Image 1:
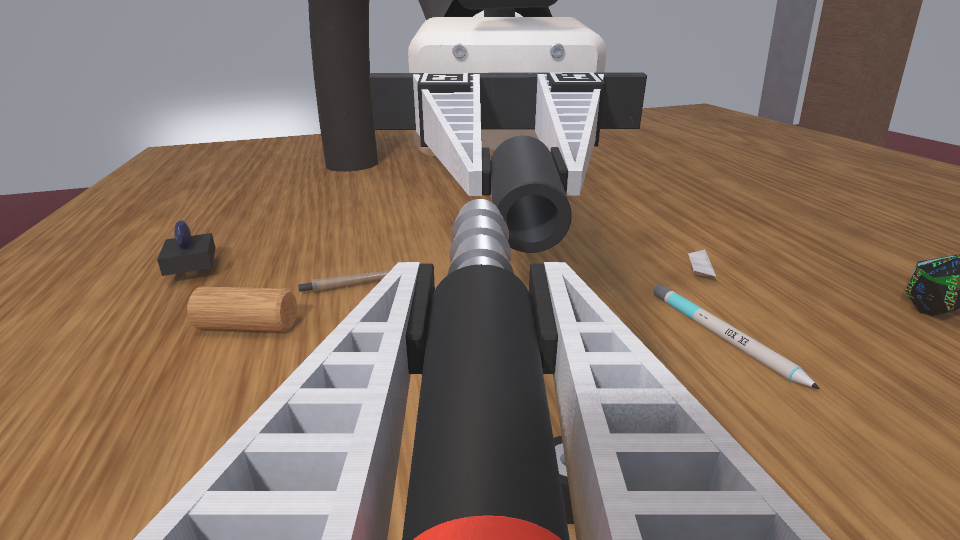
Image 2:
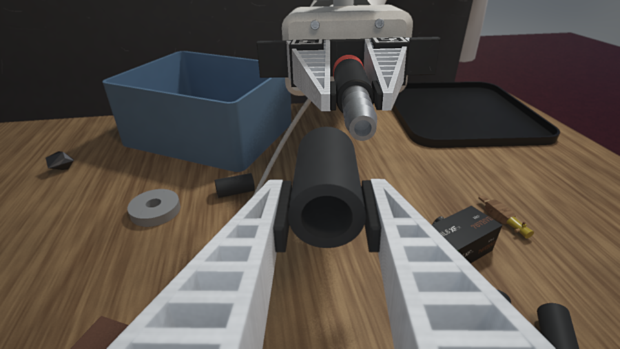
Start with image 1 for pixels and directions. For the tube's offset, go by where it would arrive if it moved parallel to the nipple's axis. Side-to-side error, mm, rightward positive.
10 mm
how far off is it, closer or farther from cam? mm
farther, 5 mm
